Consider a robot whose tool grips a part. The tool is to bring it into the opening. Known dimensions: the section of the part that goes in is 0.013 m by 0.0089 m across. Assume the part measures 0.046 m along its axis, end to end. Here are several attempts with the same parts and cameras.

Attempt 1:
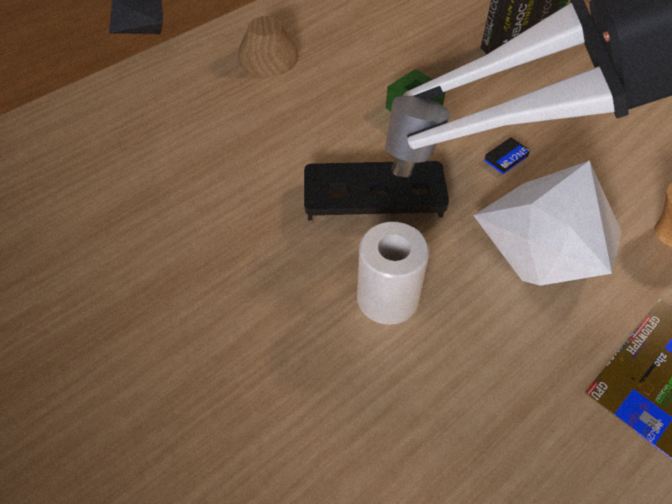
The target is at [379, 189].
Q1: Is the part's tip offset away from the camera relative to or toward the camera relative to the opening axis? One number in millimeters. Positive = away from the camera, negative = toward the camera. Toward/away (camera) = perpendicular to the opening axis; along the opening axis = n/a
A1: -5.6
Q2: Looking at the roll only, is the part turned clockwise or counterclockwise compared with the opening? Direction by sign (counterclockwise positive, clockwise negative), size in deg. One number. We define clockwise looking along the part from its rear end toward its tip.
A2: -1
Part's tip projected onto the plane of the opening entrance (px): [398, 197]
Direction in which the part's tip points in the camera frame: [-0.20, 0.74, 0.64]
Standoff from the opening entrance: 23.4 mm

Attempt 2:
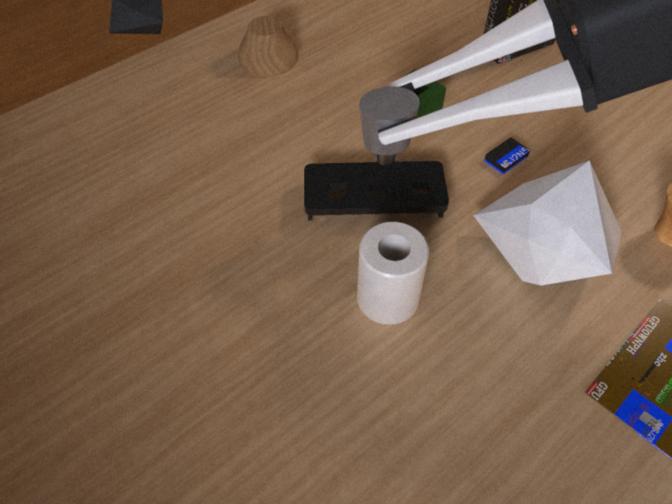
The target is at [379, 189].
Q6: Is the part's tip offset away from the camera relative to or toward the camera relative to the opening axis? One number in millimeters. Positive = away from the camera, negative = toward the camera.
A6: 1.1
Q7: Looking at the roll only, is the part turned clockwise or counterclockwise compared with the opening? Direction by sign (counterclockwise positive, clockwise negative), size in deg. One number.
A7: 11
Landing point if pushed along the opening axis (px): [383, 188]
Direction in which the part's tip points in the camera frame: [0.03, 0.59, 0.81]
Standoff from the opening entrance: 27.1 mm

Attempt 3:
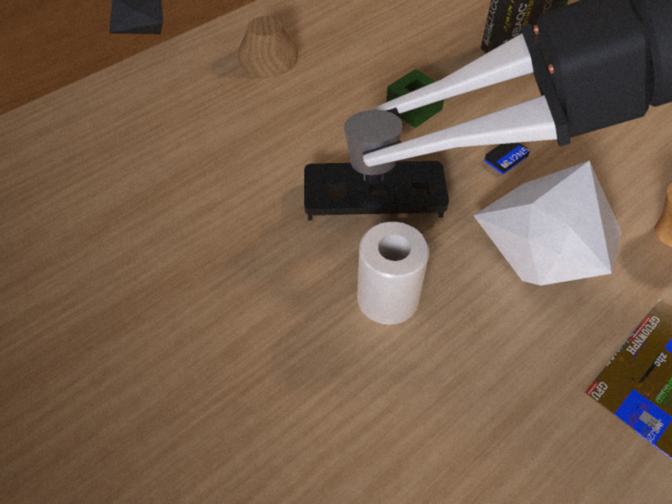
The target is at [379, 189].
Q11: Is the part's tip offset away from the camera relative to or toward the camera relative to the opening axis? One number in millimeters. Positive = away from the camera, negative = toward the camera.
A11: 0.3
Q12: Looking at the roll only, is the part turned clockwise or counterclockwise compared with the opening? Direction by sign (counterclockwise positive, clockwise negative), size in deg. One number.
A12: 0
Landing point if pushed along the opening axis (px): [373, 188]
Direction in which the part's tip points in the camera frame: [0.06, 0.58, 0.81]
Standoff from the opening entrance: 10.0 mm

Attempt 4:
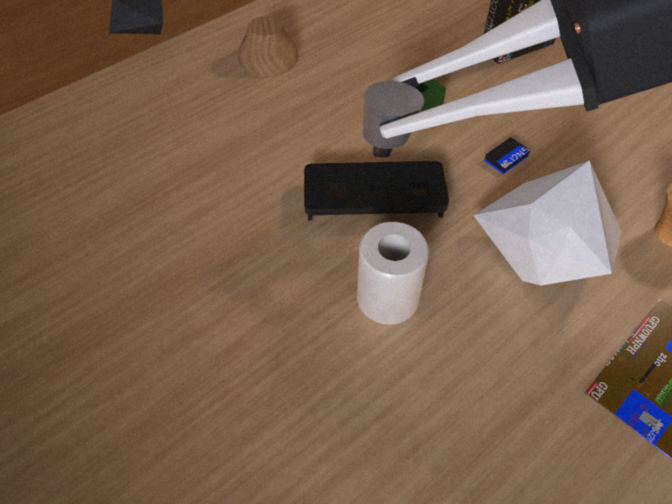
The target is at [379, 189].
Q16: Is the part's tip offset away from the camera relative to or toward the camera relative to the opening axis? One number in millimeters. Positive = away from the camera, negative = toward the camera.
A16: 6.8
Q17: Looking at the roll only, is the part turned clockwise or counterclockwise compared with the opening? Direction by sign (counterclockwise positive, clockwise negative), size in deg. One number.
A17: 2
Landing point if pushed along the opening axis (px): [379, 181]
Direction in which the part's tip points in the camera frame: [-0.10, 0.55, 0.83]
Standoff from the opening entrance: 27.7 mm

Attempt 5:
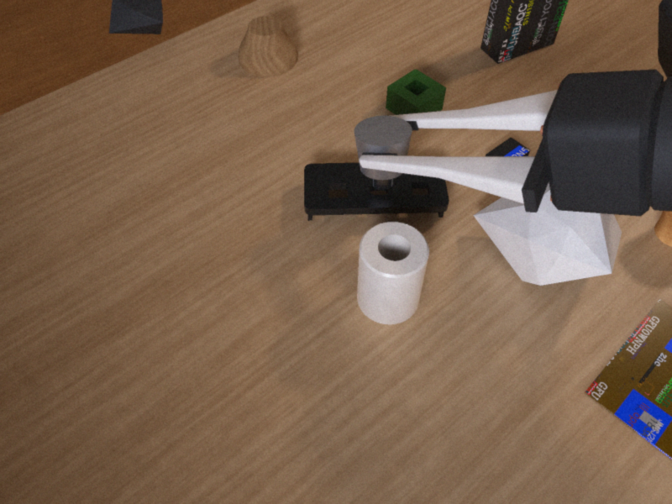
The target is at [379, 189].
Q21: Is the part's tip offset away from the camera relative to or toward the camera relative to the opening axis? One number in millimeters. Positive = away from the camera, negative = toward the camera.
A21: -1.4
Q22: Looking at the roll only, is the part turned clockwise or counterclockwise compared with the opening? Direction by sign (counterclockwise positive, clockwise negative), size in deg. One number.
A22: -3
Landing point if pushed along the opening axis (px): [382, 191]
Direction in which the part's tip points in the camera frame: [0.06, 0.64, 0.77]
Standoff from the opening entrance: 5.8 mm

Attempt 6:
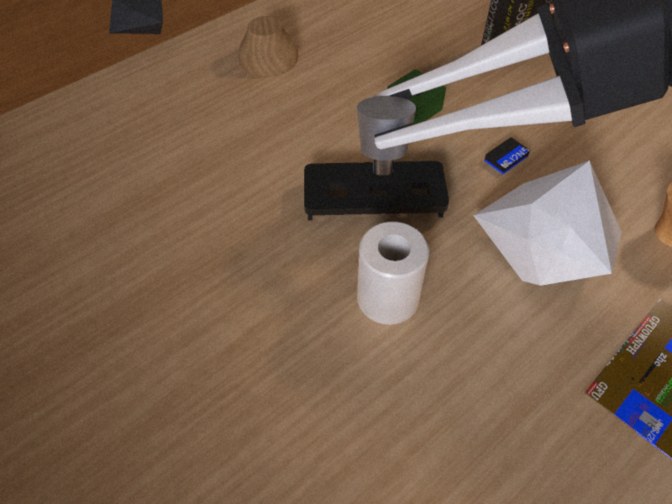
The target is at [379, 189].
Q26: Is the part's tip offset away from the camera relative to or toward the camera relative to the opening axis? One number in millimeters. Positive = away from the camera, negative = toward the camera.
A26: -1.0
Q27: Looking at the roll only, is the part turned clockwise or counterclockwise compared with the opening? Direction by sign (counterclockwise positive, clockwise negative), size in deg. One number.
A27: -2
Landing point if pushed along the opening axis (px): [381, 190]
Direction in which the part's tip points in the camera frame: [0.01, 0.74, 0.67]
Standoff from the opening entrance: 18.7 mm

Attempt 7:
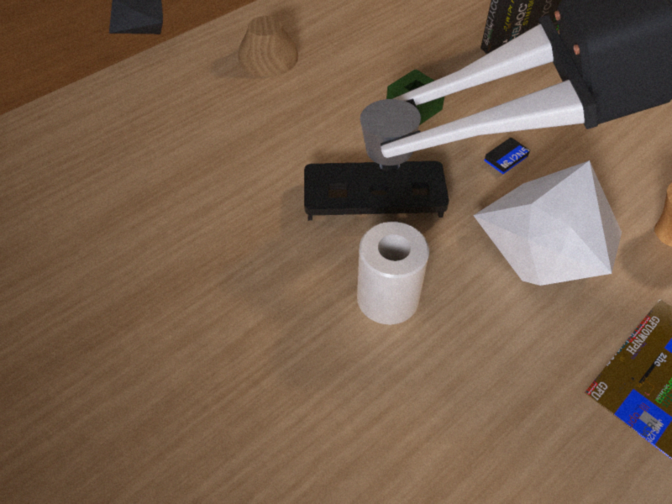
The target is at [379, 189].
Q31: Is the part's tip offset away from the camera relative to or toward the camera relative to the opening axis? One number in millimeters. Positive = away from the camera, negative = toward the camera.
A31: 2.8
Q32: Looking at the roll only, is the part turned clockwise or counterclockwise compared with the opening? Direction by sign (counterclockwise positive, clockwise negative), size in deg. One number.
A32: -5
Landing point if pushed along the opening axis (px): [387, 187]
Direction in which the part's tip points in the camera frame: [0.07, 0.48, 0.88]
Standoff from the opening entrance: 20.4 mm

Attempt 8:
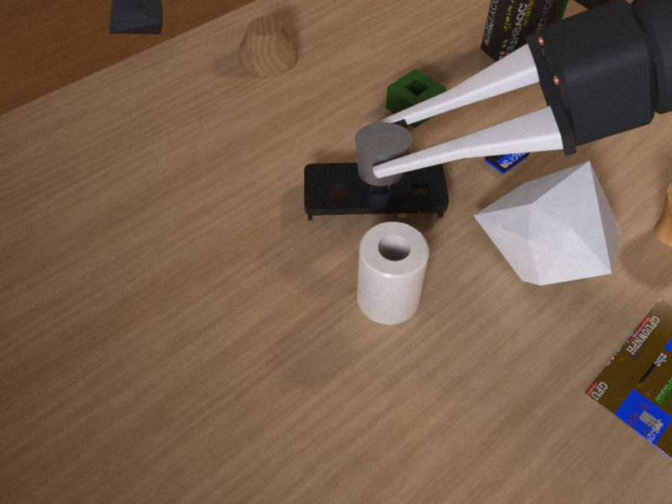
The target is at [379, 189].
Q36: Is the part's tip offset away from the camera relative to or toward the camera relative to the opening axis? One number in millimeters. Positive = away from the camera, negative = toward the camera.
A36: 0.0
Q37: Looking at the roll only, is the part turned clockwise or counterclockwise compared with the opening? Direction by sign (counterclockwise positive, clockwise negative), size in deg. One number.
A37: 0
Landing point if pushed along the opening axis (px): [379, 189]
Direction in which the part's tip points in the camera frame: [0.00, 0.59, 0.81]
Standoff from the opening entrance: 0.4 mm
